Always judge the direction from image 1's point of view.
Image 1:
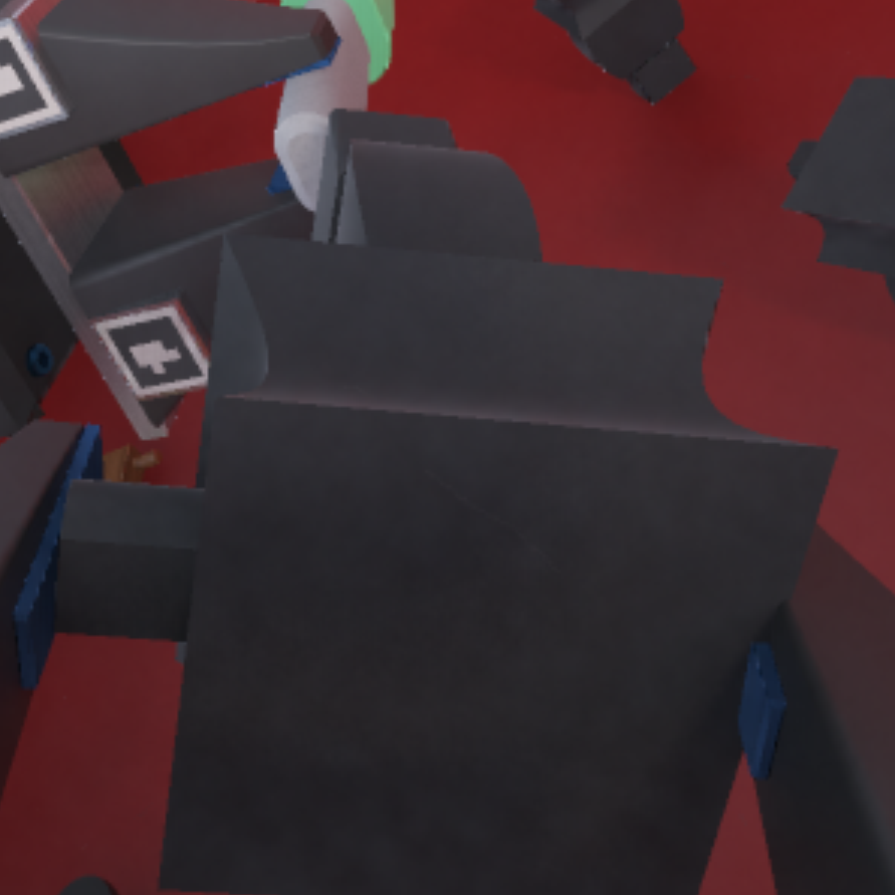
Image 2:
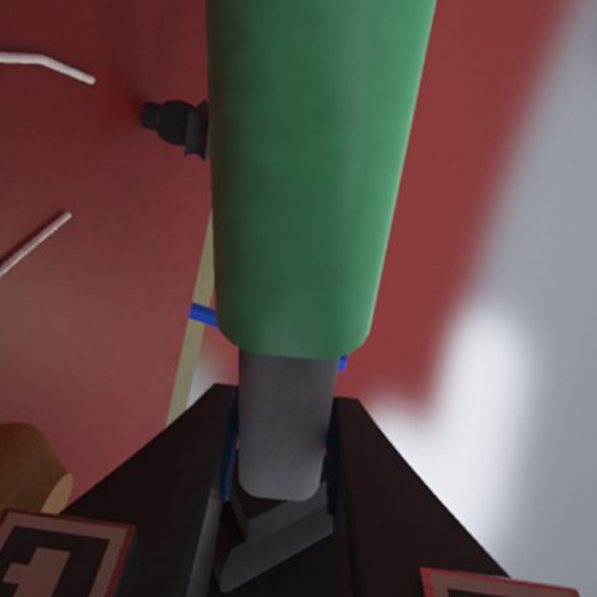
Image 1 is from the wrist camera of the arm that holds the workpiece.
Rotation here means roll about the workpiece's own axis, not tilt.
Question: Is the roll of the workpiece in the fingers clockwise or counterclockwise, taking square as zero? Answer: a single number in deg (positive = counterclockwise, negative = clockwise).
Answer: -6
